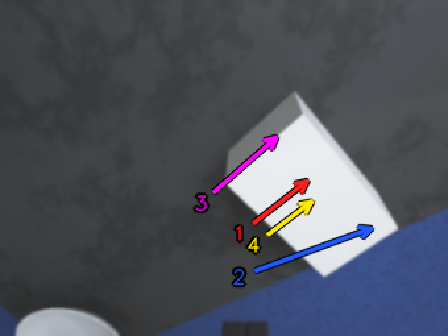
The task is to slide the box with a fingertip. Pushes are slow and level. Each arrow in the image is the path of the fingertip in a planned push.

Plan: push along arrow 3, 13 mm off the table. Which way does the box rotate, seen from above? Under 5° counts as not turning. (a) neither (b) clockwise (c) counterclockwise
b
